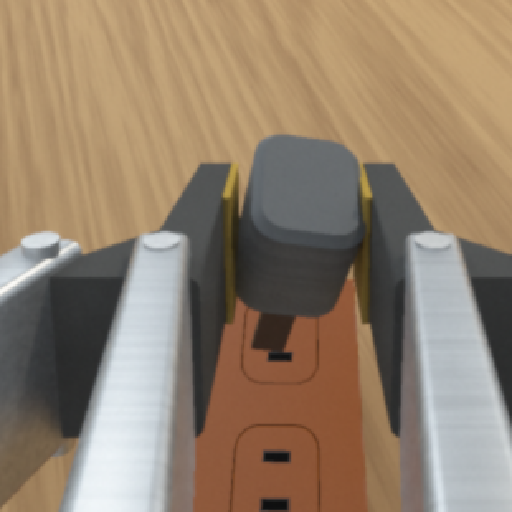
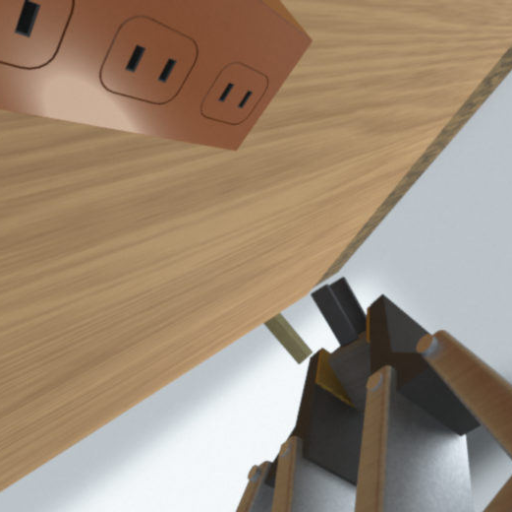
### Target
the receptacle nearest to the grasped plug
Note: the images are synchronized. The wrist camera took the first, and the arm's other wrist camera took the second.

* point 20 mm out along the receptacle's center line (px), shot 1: (274, 448)
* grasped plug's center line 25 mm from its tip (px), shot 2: (367, 353)
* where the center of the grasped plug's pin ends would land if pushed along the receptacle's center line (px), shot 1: (276, 494)
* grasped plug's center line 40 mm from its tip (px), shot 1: (309, 184)
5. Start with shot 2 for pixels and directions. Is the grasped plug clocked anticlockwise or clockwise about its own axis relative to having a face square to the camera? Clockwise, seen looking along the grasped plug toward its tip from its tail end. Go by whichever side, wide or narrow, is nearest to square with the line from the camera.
anticlockwise
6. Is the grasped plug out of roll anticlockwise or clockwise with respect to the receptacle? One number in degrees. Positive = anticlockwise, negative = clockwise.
1
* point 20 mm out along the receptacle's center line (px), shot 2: (194, 115)
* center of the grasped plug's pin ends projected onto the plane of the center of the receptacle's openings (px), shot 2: (142, 62)
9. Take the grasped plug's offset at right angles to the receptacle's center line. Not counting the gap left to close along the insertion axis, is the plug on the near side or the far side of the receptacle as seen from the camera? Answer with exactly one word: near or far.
near
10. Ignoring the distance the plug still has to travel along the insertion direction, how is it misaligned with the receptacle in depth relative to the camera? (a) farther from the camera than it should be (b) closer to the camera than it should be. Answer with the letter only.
b
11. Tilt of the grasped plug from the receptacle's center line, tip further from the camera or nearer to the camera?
nearer
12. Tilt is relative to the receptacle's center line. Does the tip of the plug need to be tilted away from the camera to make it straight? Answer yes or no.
yes
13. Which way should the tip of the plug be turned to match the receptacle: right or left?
Left
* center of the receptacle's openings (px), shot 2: (152, 65)
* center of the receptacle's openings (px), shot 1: (275, 480)
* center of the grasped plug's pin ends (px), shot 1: (268, 318)
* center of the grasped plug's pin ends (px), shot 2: (327, 284)
